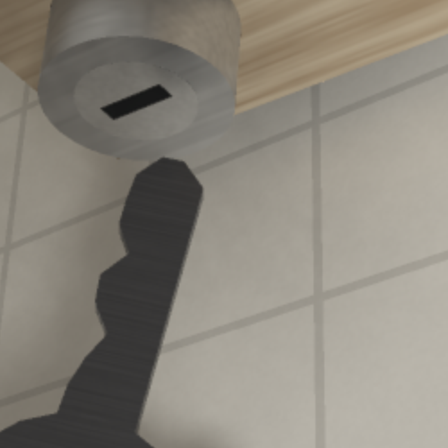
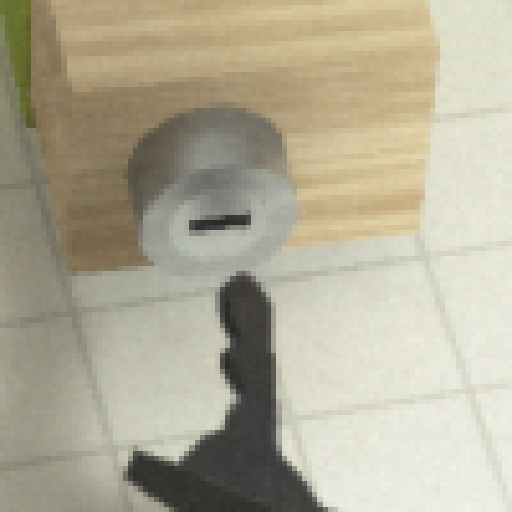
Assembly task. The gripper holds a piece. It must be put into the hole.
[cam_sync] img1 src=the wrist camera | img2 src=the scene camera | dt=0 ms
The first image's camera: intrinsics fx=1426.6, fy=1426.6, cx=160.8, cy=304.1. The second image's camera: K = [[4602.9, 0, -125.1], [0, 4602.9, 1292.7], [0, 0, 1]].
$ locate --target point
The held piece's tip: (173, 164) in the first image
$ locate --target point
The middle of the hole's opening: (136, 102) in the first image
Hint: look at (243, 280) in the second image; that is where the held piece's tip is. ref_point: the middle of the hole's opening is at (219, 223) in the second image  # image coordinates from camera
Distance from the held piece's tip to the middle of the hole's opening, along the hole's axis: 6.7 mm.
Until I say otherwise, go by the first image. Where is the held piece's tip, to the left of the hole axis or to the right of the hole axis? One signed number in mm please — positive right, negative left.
+5.0
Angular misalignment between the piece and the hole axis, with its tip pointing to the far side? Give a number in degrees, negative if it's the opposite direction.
-3
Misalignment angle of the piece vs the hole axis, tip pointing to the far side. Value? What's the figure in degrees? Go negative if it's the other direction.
-3
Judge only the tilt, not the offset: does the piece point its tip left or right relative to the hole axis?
Right
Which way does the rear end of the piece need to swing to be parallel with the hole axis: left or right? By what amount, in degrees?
Right, 9°
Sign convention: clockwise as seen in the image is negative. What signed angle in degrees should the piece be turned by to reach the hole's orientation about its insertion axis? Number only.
37
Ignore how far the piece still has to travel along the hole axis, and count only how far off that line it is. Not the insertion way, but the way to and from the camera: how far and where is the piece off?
2.1 mm too far from the camera
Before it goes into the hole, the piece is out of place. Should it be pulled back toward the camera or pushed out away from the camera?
Pulled back
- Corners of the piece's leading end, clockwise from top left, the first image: (162, 156), (184, 161), (184, 172), (162, 168)
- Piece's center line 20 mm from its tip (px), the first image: (129, 314)
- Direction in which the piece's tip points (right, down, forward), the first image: [0.24, -0.86, 0.46]
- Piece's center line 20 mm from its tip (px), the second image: (248, 380)
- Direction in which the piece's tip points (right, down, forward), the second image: [0.01, -0.83, 0.56]
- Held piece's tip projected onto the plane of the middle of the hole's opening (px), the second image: (234, 245)
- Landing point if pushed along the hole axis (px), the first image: (178, 118)
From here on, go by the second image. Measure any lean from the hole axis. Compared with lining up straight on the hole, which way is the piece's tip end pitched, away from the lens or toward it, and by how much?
Away from the lens, 6°
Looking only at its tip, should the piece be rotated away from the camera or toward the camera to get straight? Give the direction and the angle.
Toward the camera, 6°
